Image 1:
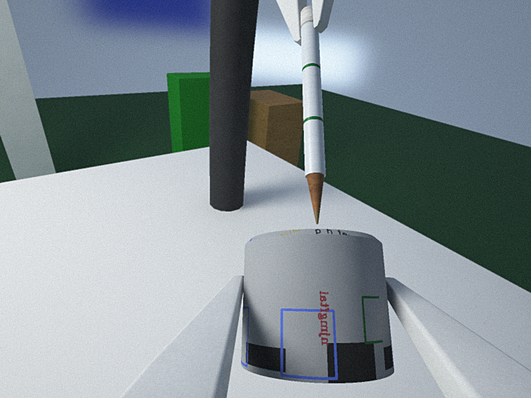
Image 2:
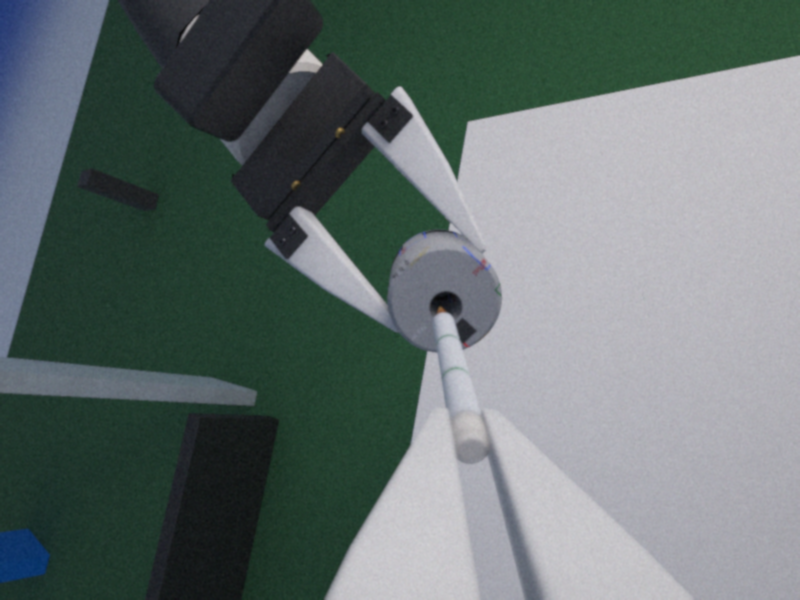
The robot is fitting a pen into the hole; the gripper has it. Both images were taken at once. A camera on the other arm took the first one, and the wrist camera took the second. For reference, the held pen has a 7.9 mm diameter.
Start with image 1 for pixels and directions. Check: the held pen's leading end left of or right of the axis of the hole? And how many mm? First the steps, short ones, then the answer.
Leading end at (317, 223), hole at (314, 242)
Gap along the axis ≈ 6.3 mm
Pushed straight in, it lands at (317, 240)
Its miss has a component of 3.3 px right
Scale that way ≈ 2.75 px/mm
Offset = 3.3 / 2.75 = 1.2 mm
Answer: 1.2 mm right
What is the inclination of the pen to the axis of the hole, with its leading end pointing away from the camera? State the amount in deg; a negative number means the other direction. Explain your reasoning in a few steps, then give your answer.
Leading end at (317, 223)
50 mm back along its center line: (312, 105)
If it were straight, that would be at (313, 106)
The difference has a component of 0.9 px towards the camera
At about 1.41 px/mm, that's 0.9 / 1.41 = 0.6 mm
Its rear end leans asin(0.6 / 50) = 1° that way, so its leading end points away from the camera
Answer: +1
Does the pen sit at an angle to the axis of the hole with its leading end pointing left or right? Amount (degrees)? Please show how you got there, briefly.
Leading end at (317, 223)
50 mm back along its center line: (312, 105)
If it were straight, that would be at (313, 106)
The difference has a component of 0.5 px left
At about 2.45 px/mm, that's 0.5 / 2.45 = 0.2 mm
Its rear end leans asin(0.2 / 50) = 0° that way
Answer: 0 degrees
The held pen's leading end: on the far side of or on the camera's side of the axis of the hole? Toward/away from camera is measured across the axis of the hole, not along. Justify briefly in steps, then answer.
Image 1: leading end at (317, 223), hole at (314, 242)
Image 2: leading end at (440, 307), hole at (445, 307)
Let g be the gap along the axis, d the offset away from image 1's camera, and s the offset to the right in image 1
s ≈ 1.2 mm
In image 1 it looks 6.8 mm out along the axis: 0.99 g - 0.17 d = 6.8
In image 2 it looks -0.4 mm out along the axis: 0.32 g + 0.87 d + 0.37 s = -0.4
Solving: g = 6.3 mm, d = -3.3 mm
Answer: camera's side
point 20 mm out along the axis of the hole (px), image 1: (312, 191)
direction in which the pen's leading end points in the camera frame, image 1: [-0.01, 0.96, -0.28]
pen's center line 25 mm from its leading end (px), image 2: (444, 328)
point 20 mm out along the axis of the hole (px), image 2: (450, 323)
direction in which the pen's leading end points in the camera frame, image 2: [0.01, -0.30, 0.95]
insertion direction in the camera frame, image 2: [0.01, -0.31, 0.95]
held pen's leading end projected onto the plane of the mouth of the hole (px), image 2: (439, 303)
